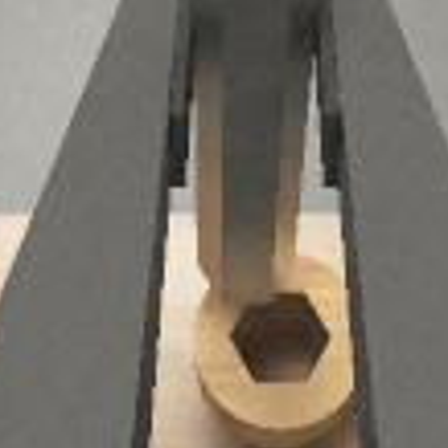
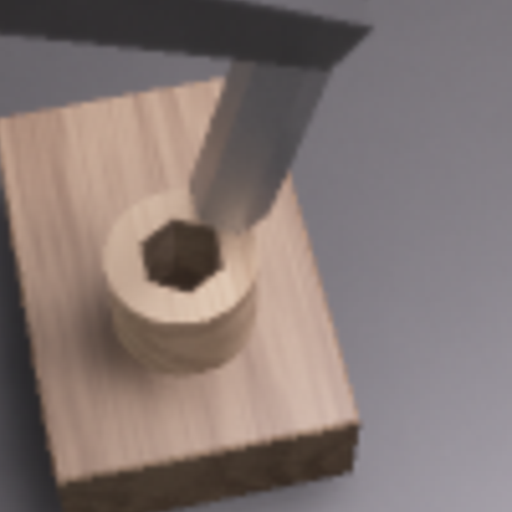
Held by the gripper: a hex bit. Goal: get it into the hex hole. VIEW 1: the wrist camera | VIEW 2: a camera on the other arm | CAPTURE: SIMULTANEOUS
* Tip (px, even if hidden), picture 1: (245, 266)
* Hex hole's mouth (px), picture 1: (280, 336)
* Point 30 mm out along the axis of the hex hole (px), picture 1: (292, 234)
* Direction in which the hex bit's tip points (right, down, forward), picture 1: [-0.02, 0.70, 0.72]
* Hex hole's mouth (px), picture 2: (181, 255)
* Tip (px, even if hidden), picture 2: (227, 202)
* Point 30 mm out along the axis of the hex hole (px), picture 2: (171, 63)
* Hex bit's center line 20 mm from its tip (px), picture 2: (278, 72)
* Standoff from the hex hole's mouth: 0.0031 m
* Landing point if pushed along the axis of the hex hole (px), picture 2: (227, 219)
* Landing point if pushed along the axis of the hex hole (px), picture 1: (245, 276)

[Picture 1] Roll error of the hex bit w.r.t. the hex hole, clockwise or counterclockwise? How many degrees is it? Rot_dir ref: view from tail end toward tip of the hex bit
0°

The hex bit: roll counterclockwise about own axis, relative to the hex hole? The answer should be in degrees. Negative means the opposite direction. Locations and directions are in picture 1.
0

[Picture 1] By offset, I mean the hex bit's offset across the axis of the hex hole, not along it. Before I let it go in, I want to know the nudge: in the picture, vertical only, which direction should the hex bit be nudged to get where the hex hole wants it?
Down

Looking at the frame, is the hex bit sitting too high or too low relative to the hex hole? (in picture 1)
Too high

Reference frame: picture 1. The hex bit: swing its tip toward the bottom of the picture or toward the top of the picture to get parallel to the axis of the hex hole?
Up

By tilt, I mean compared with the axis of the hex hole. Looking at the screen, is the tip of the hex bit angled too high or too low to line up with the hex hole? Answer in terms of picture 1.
Too low

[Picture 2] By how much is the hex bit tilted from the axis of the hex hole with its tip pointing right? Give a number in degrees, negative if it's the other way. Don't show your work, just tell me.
-13

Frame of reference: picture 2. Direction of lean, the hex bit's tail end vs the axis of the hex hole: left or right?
Right
